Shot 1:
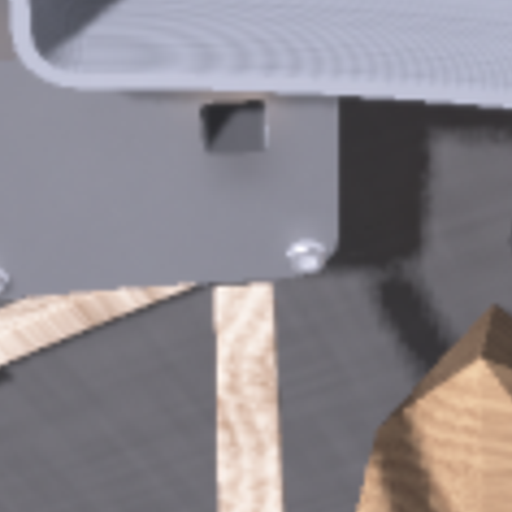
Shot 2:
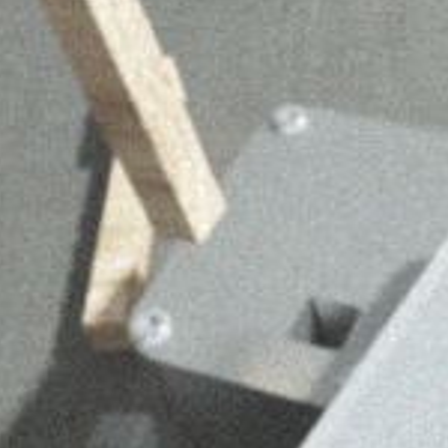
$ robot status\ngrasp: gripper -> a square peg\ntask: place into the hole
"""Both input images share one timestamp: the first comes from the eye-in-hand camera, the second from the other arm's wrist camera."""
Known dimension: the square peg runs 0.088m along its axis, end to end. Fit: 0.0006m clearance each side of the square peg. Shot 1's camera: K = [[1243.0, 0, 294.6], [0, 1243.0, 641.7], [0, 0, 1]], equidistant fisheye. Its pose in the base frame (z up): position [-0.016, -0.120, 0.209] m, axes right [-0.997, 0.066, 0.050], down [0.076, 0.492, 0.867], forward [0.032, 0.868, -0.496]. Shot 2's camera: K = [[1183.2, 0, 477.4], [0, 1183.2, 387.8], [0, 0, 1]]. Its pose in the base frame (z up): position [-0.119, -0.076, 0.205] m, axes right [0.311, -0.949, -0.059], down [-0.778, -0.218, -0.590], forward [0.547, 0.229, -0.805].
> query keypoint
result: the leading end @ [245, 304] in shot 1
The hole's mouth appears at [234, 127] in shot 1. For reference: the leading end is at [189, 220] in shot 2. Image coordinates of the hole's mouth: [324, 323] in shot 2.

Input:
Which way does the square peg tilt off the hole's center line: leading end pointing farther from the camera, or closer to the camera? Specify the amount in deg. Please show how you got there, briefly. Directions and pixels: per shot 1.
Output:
If it were straight, the square peg would be seen about 45° from end-on
It's seen about 50° from end-on
Its rear end leans 50 - 45 = 5° farther from the camera, so its leading end points closer to the camera
So: closer, 5 deg
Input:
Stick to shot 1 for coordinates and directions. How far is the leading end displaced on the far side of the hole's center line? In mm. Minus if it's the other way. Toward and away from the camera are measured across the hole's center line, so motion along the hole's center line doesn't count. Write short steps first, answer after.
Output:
Shot 1: leading end at [245, 304], hole at [234, 127]
Shot 2: leading end at [189, 220], hole at [324, 323]
Let g be the gap along the axis, d the offset away from shot 1's camera, and s the offset to the right in shot 1
s ≈ 0.9 mm
In shot 1 it looks 28.0 mm out along the axis: 0.59 g + 0.8 d = 28.0
In shot 2 it looks -17.1 mm across the axis (right is positive): -0.79 d - 0.61 s = -17.1
Solving: g = 19.0 mm, d = 21.0 mm
So: 21.0
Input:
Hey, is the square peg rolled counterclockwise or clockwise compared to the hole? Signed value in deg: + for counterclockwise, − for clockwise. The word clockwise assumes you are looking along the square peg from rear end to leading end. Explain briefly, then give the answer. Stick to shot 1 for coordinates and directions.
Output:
Across its leading end, its midline runs from [217, 305] to [274, 302]
Matched to the hole, that would run from [217, 305] to [274, 302]
So it's rolled about 0°
So: 0
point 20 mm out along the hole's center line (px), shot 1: [237, 208]
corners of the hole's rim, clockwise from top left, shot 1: [199, 103], [266, 99], [269, 151], [204, 155]
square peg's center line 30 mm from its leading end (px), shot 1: [250, 462]
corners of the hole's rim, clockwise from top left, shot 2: [310, 294], [364, 308], [339, 353], [284, 338]
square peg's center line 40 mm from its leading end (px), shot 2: [92, 8]
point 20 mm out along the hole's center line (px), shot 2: [304, 243]
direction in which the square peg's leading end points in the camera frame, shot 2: [0.14, 0.62, 0.77]
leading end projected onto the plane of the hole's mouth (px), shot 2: [216, 296]
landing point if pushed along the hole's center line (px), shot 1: [243, 226]
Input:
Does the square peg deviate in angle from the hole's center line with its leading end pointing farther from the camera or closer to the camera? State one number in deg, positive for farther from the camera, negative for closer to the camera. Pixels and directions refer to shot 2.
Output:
-4
